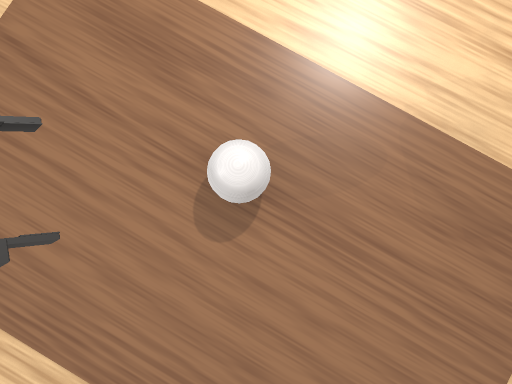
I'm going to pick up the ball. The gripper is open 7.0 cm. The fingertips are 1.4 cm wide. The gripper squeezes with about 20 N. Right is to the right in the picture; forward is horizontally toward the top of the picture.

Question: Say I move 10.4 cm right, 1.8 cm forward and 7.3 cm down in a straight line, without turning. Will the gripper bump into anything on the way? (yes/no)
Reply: no
